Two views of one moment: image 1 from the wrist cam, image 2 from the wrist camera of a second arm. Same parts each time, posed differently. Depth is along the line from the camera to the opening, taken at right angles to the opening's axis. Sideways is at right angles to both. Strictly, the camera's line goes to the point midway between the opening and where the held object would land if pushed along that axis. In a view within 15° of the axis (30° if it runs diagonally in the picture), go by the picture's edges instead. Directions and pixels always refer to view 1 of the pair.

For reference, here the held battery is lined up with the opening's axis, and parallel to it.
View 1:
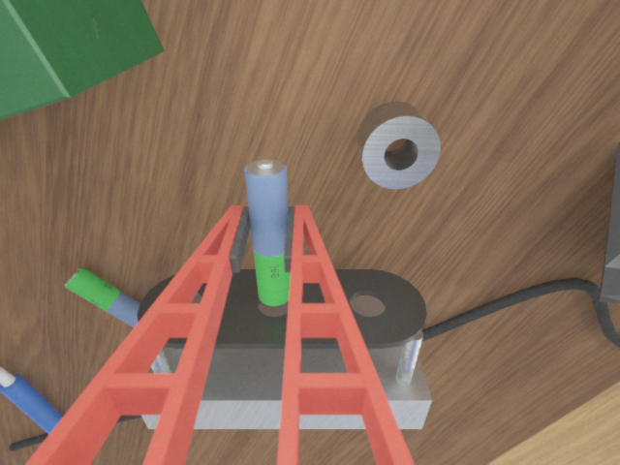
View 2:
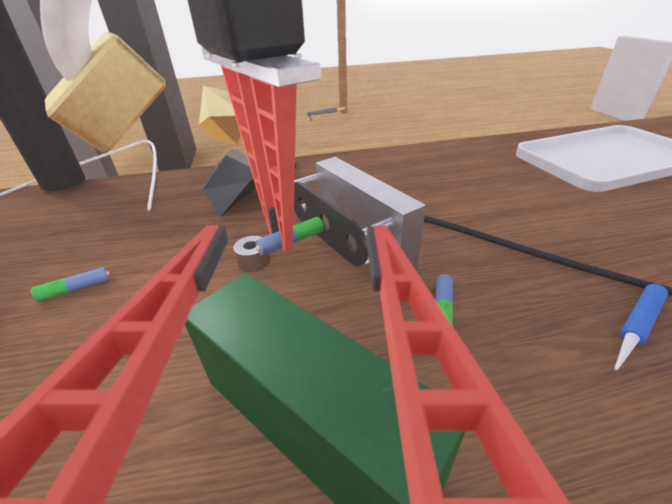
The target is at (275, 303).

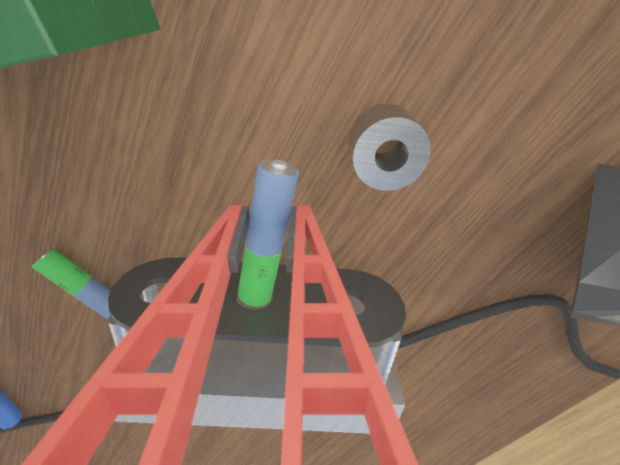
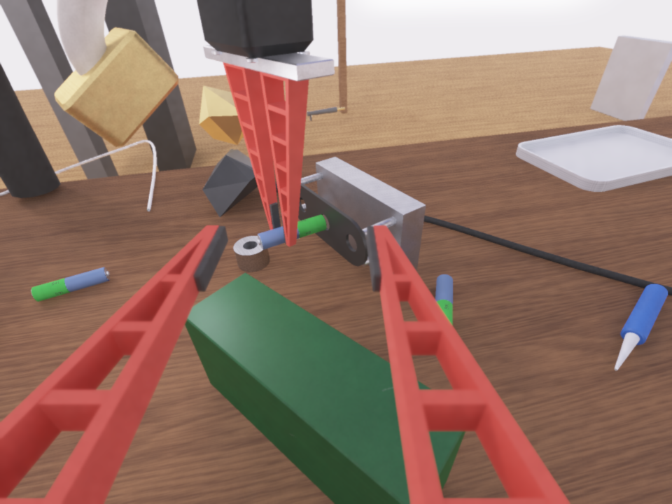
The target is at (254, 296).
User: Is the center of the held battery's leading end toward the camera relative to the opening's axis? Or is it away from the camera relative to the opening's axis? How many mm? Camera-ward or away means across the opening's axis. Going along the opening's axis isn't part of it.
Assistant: Toward, 0.4 mm

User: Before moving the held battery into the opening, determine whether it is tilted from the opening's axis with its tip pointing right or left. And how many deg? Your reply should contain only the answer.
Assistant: Left, 7°

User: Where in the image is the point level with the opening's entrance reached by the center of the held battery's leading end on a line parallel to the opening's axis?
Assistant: (254, 296)

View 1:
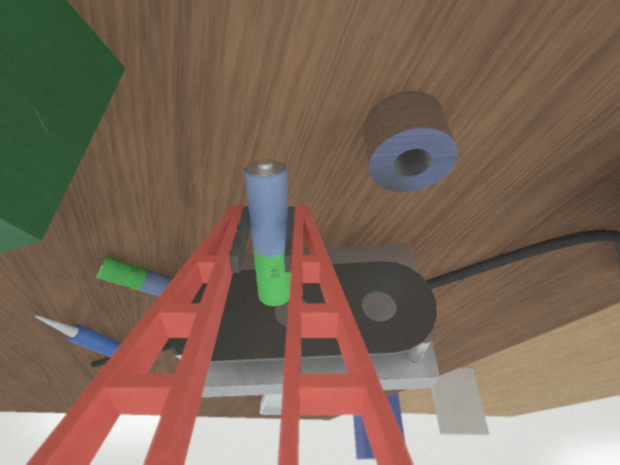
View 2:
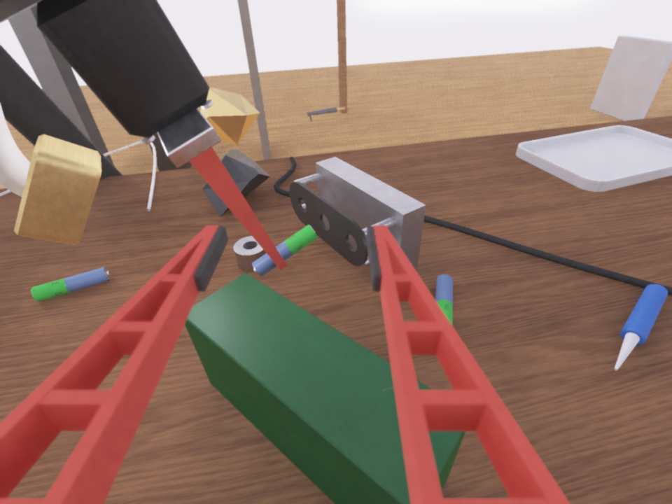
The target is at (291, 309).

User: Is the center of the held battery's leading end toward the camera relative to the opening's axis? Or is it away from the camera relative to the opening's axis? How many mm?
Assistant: Away, 2.0 mm

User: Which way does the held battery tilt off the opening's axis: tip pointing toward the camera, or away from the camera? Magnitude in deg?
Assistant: Toward, 17°

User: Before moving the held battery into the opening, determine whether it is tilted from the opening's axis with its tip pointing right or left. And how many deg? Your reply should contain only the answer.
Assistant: Left, 13°

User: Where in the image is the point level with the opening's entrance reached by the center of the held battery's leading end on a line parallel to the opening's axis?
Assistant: (280, 308)

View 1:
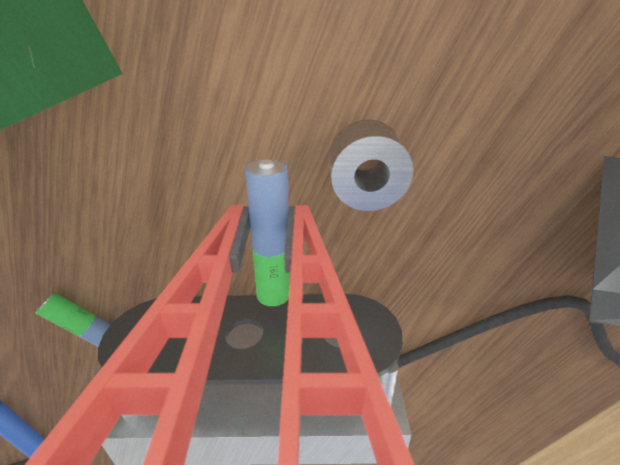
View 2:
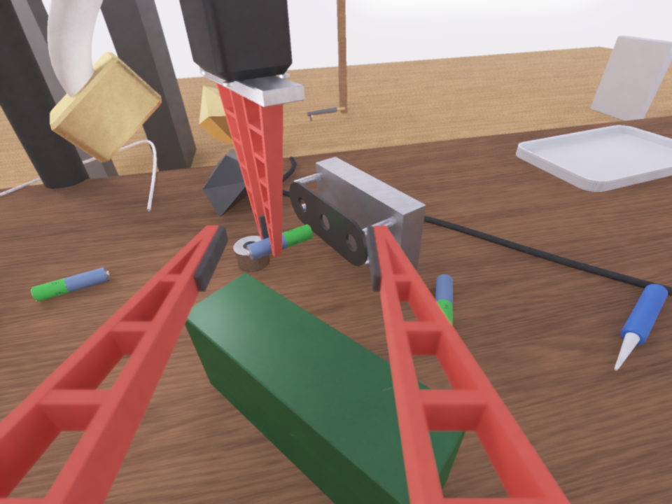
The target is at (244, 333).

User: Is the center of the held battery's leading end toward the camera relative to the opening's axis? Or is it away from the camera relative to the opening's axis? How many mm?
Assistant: Away, 7.0 mm

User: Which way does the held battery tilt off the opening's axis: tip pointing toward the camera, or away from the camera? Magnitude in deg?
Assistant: Away, 1°

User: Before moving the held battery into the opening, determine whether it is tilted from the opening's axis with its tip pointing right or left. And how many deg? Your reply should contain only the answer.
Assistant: Left, 2°

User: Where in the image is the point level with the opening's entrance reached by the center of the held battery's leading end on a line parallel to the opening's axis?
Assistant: (275, 310)
